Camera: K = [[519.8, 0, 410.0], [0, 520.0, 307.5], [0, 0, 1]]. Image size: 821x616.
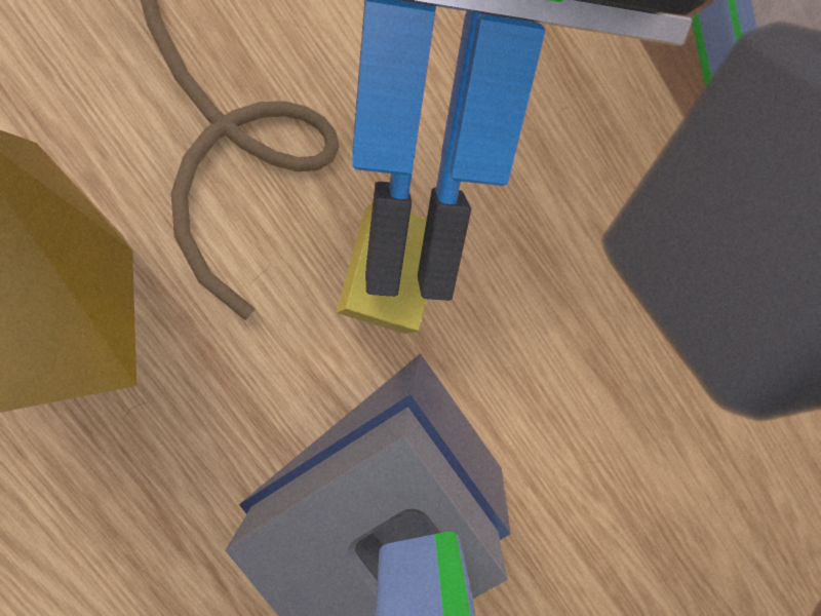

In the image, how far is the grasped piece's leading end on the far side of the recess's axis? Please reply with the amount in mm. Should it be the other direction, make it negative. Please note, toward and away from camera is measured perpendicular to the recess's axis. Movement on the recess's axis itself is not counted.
-4.7

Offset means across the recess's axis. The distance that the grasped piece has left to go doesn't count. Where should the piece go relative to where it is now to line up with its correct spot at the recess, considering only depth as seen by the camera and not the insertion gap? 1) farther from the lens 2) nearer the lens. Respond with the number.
1

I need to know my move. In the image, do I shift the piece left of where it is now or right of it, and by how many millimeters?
Left of it, 5.5 mm

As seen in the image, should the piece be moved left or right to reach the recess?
Left

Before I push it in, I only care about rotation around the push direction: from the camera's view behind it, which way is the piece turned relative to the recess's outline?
Clockwise

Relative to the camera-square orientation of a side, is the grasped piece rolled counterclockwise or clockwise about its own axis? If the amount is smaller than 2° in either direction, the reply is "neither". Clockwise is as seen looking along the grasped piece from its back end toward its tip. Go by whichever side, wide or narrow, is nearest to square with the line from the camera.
counterclockwise

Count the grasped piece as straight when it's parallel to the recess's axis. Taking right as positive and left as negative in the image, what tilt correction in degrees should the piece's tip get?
4°

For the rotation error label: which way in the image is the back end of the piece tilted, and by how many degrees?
Right, 4°
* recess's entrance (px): (405, 561)
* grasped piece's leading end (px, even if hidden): (425, 571)
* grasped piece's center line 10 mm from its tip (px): (427, 601)
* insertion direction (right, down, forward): [0.04, -0.19, 0.98]

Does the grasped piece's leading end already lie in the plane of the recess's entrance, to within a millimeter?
no
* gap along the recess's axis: 9.5 mm
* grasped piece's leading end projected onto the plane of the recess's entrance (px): (425, 547)
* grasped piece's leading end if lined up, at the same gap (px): (403, 586)
